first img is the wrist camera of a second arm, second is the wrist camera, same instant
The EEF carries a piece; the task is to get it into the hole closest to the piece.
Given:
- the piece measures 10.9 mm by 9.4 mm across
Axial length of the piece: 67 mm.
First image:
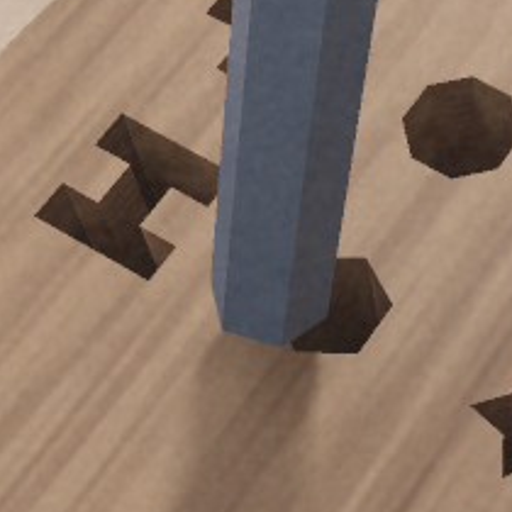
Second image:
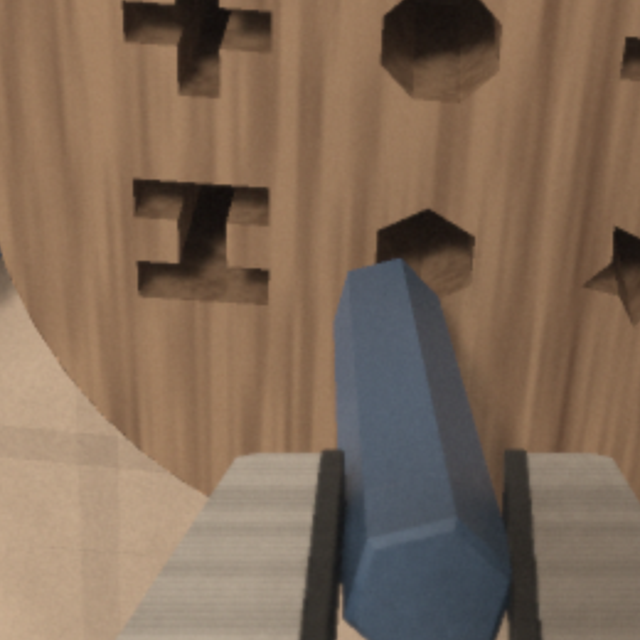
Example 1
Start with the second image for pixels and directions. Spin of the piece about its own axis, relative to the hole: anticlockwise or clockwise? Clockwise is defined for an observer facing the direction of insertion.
Clockwise
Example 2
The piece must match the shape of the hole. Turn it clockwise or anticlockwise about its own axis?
Anticlockwise
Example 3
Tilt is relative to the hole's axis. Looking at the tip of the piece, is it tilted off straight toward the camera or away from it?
Away
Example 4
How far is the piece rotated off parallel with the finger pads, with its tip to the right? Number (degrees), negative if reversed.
-4
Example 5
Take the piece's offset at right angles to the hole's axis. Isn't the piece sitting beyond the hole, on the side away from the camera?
Yes
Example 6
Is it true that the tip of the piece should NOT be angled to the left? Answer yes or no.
yes
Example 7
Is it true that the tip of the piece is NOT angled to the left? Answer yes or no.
no
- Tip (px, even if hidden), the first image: (268, 303)
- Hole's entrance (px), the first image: (331, 304)
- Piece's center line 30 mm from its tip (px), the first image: (296, 67)
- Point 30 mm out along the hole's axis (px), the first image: (290, 132)
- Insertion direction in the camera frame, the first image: [-0.02, 0.49, 0.87]
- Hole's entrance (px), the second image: (424, 258)
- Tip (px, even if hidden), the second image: (385, 307)
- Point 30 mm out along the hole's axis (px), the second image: (420, 429)
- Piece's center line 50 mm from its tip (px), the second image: (414, 493)
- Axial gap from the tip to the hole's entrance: 3 mm
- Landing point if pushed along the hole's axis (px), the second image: (386, 290)
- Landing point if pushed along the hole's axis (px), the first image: (273, 319)
